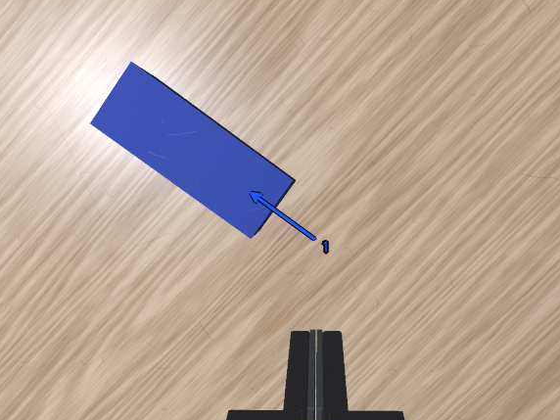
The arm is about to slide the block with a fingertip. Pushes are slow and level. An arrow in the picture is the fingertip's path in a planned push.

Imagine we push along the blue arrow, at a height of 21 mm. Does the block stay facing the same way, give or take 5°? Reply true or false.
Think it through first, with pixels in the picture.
The push goes from [314, 238] to [252, 193].
In the picture, it goes mostly left.
The center of mass is at [201, 154]. Projected to the push's height, it's at [196, 152].
The push's line passes through the center of mass.
Pushing left, through the center of mass, slides it with almost no turn.
Answer: true
